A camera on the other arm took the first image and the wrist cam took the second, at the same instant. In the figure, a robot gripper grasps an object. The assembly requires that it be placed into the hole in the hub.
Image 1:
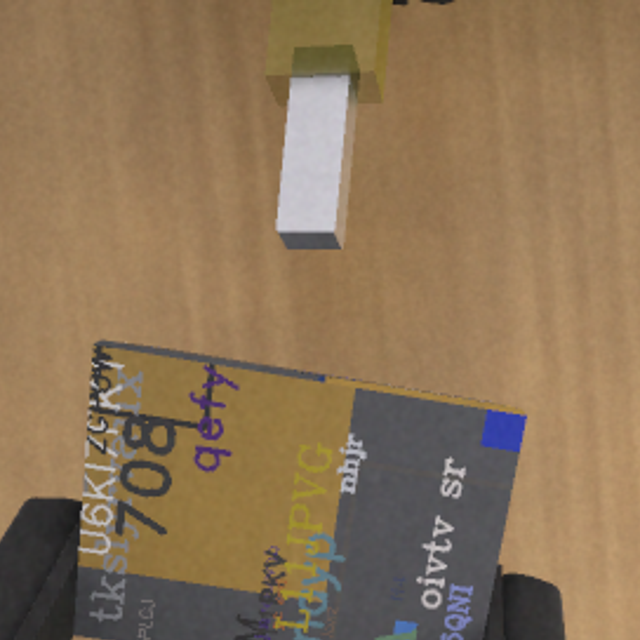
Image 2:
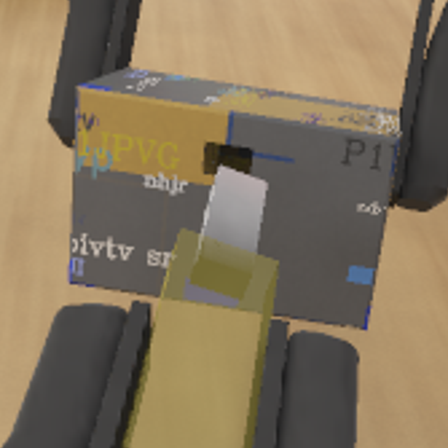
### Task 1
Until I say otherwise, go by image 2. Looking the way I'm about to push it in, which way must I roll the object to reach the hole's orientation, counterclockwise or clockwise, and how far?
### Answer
Counterclockwise, 14°.
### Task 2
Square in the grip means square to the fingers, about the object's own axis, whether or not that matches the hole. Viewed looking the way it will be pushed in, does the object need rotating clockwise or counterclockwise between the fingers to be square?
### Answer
counterclockwise
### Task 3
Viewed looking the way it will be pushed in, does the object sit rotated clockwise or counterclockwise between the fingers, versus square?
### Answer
clockwise
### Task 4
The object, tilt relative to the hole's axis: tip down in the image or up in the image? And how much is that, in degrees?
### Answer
20° up
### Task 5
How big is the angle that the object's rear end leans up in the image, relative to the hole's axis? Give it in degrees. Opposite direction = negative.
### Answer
-20
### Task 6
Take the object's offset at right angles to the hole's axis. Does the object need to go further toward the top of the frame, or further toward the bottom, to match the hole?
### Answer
Further toward the top
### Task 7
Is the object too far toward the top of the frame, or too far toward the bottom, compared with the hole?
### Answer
Too far toward the bottom
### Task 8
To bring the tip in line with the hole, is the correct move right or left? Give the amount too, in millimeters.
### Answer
2.9 mm left
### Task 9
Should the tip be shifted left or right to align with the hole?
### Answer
Left
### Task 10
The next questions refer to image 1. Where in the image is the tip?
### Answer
(310, 240)
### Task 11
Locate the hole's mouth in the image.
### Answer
(323, 375)
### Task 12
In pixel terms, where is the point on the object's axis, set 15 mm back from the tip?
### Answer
(324, 87)
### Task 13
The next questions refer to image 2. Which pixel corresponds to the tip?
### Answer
(239, 185)
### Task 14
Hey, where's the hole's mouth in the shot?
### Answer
(227, 161)
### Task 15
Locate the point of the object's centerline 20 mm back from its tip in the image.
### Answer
(218, 291)
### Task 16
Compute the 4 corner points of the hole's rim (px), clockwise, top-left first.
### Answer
(205, 141), (253, 148), (249, 180), (201, 173)
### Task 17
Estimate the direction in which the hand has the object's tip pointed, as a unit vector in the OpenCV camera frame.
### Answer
[0.06, -0.71, 0.70]
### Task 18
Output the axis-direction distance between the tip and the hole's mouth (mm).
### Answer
11.8
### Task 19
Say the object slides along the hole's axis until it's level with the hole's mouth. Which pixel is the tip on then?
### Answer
(251, 167)
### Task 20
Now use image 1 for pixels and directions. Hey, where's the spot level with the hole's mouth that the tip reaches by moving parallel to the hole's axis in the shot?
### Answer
(293, 370)
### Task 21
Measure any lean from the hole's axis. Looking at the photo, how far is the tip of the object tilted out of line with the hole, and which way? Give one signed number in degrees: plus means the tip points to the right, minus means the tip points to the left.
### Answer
2°
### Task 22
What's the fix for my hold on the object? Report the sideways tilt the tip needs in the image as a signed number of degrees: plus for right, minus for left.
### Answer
-2°
